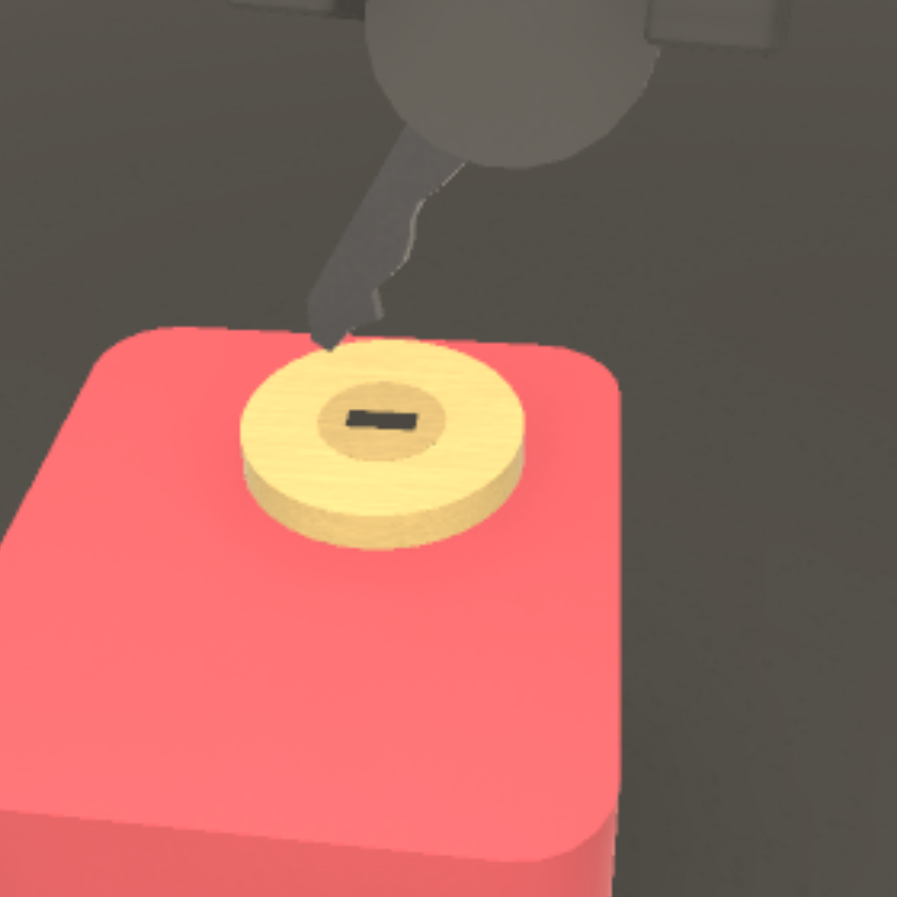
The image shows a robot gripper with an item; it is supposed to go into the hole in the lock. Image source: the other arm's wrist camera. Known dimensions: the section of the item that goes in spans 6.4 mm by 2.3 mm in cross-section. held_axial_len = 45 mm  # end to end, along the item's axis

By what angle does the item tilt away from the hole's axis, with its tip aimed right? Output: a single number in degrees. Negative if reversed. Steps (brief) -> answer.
Tip at (324, 343)
30 mm back along its center line: (495, 49)
If it were straight, that would be at (303, 28)
The difference has a component of 194.2 px right
At about 12.37 px/mm, that's 194.2 / 12.37 = 15.7 mm
Its tail end leans asin(15.7 / 30) = 32° that way, so its tip points left
Final answer: -32
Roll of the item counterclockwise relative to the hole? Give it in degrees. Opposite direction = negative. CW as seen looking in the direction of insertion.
-11
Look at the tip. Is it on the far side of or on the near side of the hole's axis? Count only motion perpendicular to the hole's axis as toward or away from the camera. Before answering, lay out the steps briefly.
Tip at (324, 343), hole at (381, 420)
Gap along the axis ≈ 12.6 mm
Pushed straight in, it lands at (331, 454)
Its miss has a component of 31.3 px to the near side
Scale that way ≈ 6.59 px/mm
Offset = 31.3 / 6.59 = 4.7 mm
Final answer: Near side
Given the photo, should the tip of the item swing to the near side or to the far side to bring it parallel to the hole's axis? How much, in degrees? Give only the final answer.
12 degrees to the far side
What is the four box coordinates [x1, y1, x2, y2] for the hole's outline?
[344, 409, 418, 431]
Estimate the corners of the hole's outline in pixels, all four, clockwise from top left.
(349, 409), (418, 413), (415, 431), (344, 427)
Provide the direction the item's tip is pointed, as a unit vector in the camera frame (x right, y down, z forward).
[-0.48, 0.83, 0.27]
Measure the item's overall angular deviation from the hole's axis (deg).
34
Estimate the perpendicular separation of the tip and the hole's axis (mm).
6.8
